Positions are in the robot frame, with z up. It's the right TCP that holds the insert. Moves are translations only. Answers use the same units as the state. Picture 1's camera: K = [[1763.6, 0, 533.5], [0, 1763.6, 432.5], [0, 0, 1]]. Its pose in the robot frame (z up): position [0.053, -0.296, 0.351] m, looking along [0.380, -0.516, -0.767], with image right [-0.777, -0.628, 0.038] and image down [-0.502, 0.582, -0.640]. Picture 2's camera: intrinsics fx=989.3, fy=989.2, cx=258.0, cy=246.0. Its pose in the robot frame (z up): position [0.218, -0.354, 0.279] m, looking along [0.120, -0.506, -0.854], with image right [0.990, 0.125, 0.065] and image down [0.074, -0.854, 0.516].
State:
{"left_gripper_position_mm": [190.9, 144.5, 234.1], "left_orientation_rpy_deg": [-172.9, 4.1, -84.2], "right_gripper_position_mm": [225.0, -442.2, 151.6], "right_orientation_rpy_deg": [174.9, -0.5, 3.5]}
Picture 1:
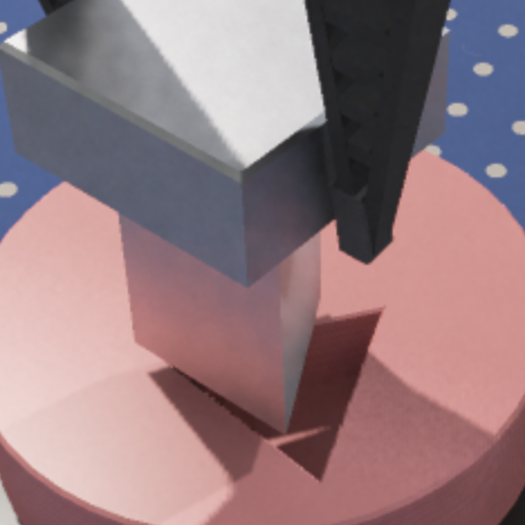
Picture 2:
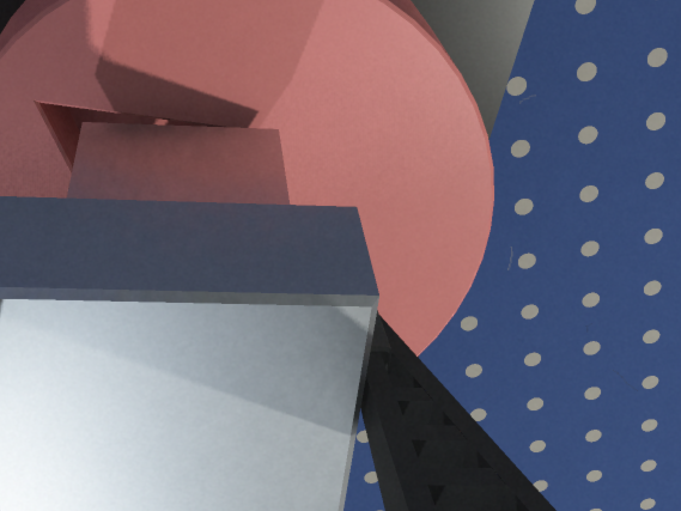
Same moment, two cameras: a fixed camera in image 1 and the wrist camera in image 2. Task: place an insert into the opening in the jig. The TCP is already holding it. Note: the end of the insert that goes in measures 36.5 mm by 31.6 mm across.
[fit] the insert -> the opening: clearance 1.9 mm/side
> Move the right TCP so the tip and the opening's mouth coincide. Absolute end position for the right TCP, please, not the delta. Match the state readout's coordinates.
[218.4, -445.6, 148.5]
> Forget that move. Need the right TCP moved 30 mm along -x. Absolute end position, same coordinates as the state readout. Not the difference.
[195.0, -442.2, 151.6]
